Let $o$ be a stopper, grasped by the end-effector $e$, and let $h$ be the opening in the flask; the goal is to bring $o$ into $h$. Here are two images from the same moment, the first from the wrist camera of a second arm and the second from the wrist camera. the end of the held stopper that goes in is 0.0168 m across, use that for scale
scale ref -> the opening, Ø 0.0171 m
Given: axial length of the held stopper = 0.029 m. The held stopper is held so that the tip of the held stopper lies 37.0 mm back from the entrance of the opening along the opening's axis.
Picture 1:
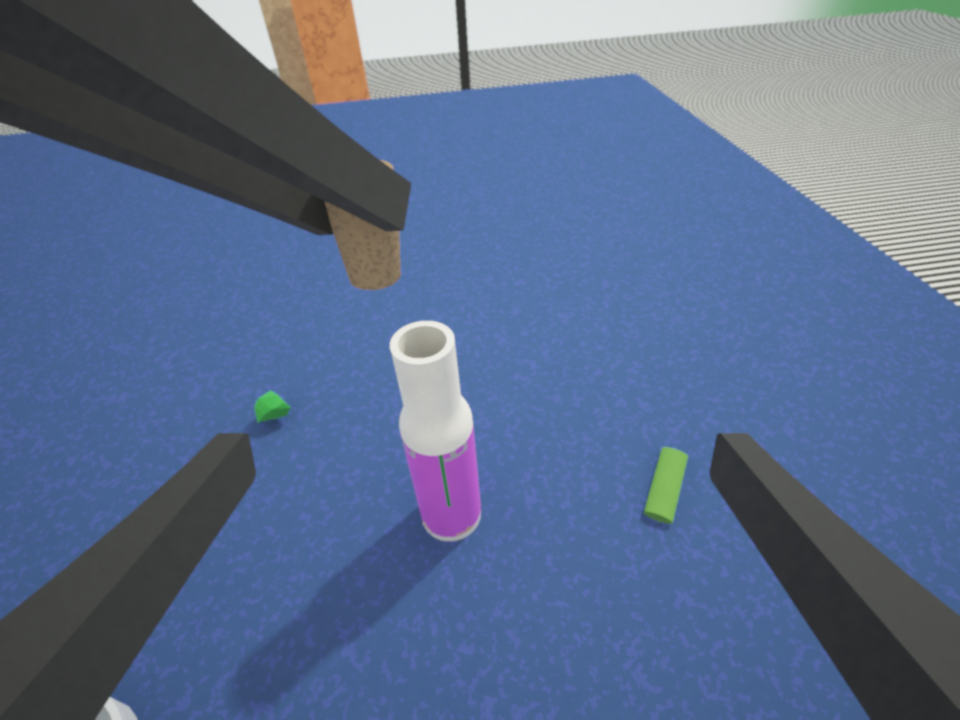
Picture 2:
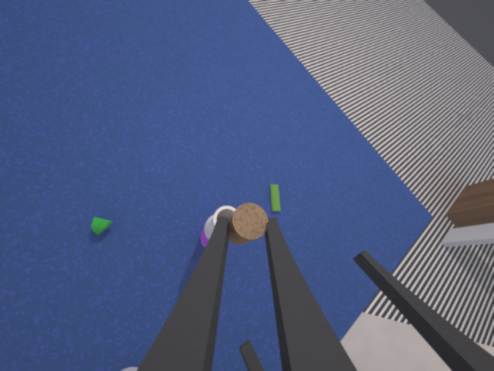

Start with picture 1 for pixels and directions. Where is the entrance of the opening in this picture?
x=422, y=341
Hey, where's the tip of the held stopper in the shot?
x=375, y=276
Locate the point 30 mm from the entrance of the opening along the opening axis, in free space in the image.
x=409, y=267
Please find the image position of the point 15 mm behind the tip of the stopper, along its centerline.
x=365, y=225
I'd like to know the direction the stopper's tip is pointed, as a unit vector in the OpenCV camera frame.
[0.03, 0.77, 0.64]
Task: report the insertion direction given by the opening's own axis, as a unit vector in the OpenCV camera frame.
[0.05, 0.73, 0.68]
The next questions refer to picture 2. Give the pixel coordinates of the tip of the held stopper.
x=237, y=232
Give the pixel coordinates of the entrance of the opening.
x=227, y=219
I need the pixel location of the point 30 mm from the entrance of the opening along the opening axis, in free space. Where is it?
x=235, y=209
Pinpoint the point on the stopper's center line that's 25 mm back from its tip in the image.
x=248, y=222
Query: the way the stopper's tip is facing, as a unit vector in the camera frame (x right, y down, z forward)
[-0.26, 0.41, 0.88]
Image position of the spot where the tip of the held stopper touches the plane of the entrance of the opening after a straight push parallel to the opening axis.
x=227, y=239
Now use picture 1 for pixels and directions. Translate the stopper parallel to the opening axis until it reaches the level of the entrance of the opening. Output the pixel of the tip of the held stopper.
x=396, y=371
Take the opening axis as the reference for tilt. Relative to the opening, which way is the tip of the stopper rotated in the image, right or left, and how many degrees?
Left, 2 degrees
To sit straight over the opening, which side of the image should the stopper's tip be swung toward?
Right
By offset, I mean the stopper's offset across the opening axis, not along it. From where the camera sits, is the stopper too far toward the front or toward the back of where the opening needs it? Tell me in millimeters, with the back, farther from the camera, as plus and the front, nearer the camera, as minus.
-12.2 mm
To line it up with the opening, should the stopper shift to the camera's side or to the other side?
the other side
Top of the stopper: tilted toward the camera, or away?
Away
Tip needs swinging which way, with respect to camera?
Away from the camera.
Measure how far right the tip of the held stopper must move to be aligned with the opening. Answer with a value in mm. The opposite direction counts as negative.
10.1
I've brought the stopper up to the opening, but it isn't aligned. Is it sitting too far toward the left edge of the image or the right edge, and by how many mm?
The left edge, 10.1 mm
